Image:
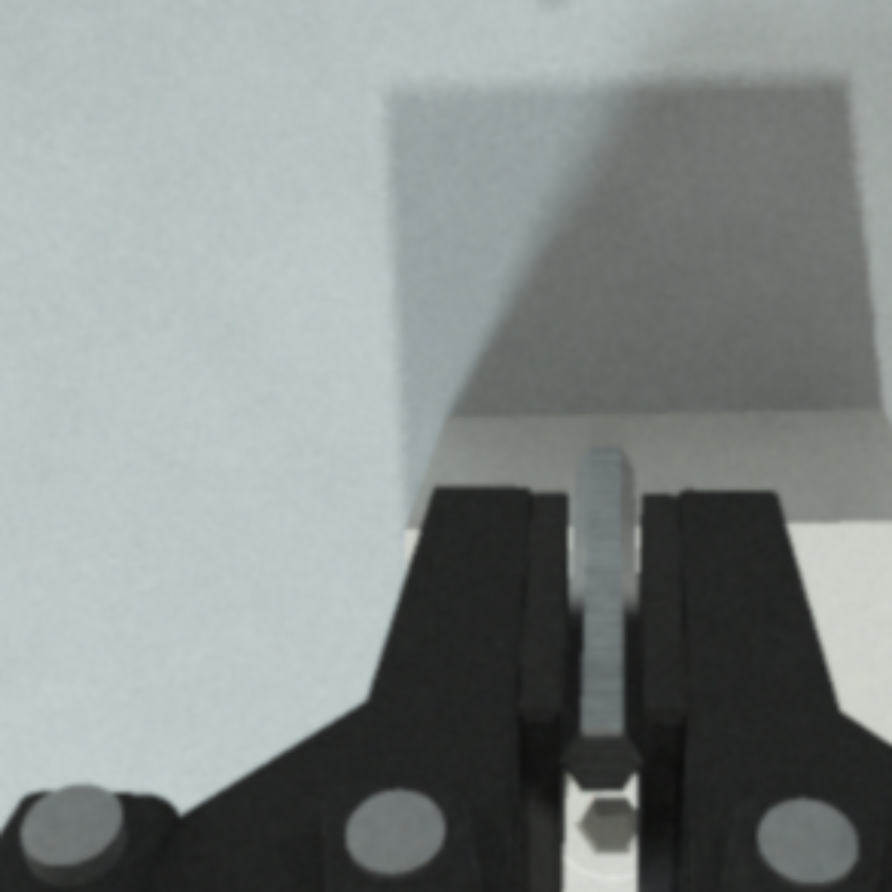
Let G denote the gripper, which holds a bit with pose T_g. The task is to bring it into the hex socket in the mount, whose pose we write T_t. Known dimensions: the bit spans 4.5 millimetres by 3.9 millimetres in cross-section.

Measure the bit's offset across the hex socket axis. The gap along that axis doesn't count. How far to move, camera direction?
29.8 mm away from the camera.
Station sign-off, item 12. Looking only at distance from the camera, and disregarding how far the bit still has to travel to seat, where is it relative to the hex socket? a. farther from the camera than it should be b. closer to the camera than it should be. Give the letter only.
b
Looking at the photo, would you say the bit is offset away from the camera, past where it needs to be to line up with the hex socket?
No
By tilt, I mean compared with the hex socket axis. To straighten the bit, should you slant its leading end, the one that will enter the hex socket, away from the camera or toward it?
away
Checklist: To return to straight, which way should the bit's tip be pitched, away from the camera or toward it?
The tip should be pitched 5° away from the camera.
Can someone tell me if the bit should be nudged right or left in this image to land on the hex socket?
It should be nudged right.
